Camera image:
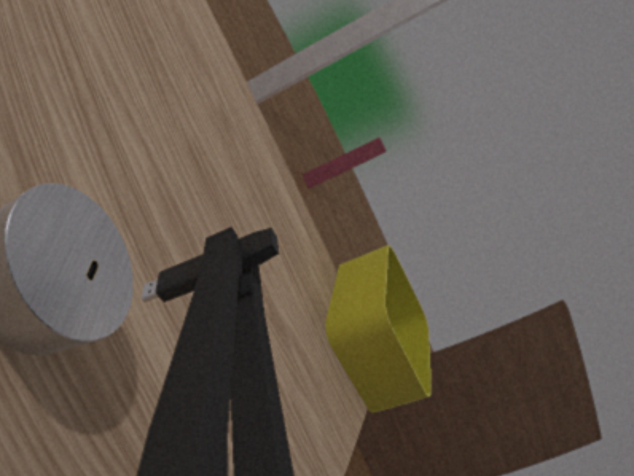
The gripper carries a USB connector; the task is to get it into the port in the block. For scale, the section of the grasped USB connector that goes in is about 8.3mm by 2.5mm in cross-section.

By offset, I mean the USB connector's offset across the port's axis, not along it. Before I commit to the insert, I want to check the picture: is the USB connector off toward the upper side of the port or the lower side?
It's off toward the lower side in the picture.
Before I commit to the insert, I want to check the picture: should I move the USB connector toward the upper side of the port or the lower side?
Move it toward the upper side in the picture.
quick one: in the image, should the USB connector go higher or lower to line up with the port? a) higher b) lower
a
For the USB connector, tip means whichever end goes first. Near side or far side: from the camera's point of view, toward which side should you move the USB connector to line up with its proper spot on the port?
Far side
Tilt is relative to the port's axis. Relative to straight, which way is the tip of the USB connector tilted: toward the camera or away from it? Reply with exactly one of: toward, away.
toward
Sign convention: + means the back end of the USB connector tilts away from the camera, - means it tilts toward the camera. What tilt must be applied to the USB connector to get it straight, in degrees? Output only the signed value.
-11
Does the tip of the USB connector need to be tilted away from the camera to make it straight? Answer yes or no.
yes
